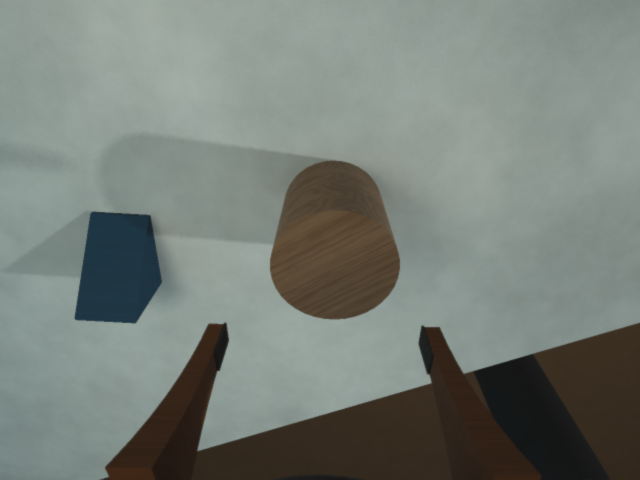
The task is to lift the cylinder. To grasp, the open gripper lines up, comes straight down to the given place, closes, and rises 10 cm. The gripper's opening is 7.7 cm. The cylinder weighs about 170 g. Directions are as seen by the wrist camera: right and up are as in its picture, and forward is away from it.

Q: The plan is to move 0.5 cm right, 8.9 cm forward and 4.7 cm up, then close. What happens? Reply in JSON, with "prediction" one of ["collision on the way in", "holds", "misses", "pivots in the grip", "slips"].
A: {"prediction": "holds"}
